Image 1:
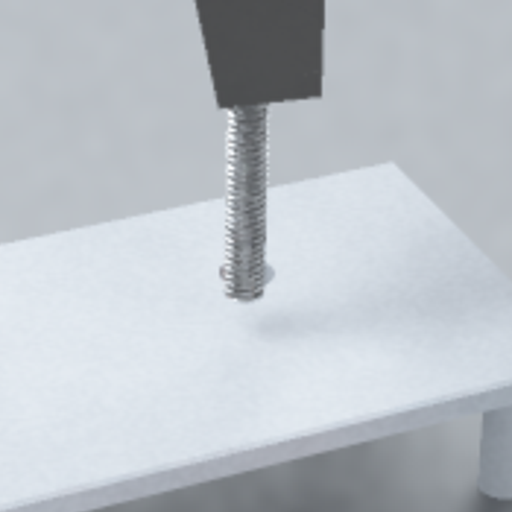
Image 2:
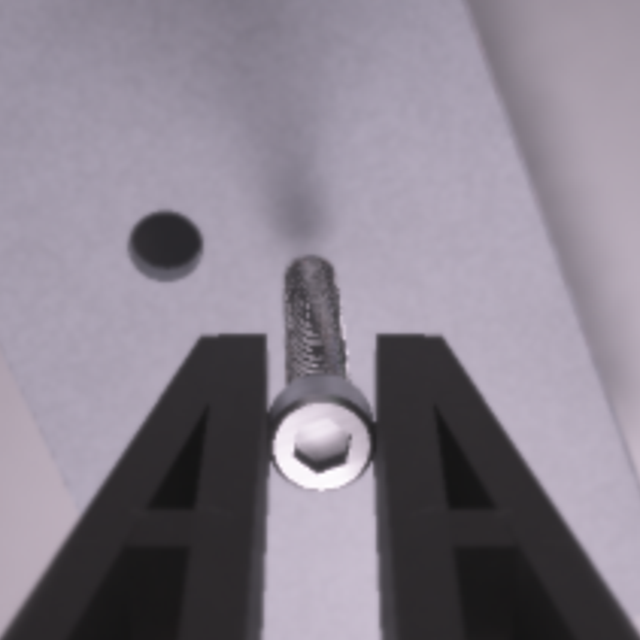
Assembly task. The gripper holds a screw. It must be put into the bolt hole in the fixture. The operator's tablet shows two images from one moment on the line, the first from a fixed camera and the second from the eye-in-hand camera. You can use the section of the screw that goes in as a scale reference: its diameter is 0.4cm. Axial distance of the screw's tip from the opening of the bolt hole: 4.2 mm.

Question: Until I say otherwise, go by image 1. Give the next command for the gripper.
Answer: Move the screw 1.04 cm away from the camera. Then guide it straight in.
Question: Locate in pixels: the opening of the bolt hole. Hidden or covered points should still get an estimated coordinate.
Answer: [246, 272]
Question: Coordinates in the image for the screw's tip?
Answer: [243, 293]
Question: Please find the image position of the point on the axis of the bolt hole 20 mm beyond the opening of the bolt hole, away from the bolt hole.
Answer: [252, 92]
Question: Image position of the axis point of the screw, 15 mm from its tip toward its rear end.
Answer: [247, 153]
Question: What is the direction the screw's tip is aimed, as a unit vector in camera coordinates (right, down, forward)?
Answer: [-0.01, 0.87, 0.49]
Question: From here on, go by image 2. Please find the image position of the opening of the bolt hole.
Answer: [165, 246]
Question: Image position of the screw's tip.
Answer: [310, 279]
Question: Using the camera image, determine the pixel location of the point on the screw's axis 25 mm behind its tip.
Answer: [321, 435]
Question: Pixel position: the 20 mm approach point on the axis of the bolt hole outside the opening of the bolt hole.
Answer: [153, 355]
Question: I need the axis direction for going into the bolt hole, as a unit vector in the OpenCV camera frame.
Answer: [-0.05, -0.31, 0.95]
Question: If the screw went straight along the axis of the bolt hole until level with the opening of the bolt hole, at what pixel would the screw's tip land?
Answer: [308, 259]
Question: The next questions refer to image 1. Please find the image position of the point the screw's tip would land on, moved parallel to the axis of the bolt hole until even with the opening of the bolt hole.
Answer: [242, 330]
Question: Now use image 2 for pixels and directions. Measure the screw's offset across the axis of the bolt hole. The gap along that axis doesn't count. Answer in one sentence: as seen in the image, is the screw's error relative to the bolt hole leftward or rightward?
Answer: Its error is rightward.
